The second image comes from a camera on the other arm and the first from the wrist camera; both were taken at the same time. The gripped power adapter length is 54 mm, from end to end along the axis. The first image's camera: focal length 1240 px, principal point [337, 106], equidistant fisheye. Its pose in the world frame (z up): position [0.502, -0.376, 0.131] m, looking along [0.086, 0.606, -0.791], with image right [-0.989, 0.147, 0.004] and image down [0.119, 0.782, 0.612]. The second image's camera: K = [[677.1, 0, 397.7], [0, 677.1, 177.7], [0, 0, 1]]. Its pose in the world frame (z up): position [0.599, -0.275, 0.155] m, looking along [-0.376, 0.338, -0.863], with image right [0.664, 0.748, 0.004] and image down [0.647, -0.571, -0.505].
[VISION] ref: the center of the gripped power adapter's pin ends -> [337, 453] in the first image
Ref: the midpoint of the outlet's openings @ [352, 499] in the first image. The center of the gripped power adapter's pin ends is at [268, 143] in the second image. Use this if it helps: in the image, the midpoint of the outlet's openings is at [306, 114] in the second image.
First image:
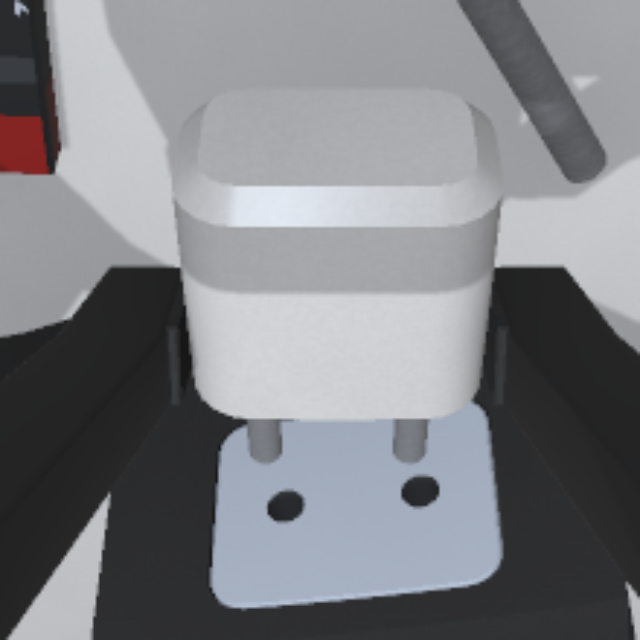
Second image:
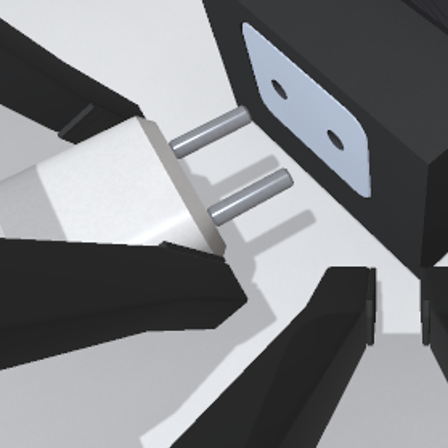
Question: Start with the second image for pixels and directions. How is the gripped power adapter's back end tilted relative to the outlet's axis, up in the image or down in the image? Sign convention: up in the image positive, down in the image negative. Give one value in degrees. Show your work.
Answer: Tip at [268, 143]
30 mm back along its center line: [136, 212]
If it were straight, that would be at [149, 231]
The difference has a component of 23.4 px up in the image
At about 5.07 px/mm, that's 23.4 / 5.07 = 4.6 mm
Its back end leans asin(4.6 / 30) = 9° that way, so its tip points down in the image
Final answer: +9
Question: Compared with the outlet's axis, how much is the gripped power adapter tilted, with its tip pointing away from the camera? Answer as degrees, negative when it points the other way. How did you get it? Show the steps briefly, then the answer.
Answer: If it were straight, the gripped power adapter would be seen about 76° from end-on
It's seen about 83° from end-on
Its back end leans 83 - 76 = 7° away from the camera, so its tip points towards the camera
Final answer: -7
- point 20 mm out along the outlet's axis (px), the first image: [323, 413]
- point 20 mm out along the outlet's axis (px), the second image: [233, 168]
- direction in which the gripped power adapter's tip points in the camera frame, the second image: [0.84, -0.48, 0.26]
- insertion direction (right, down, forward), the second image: [0.72, -0.60, 0.35]
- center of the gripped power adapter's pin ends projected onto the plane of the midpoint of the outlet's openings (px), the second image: [306, 115]
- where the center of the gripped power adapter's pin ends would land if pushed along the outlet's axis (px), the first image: [352, 497]
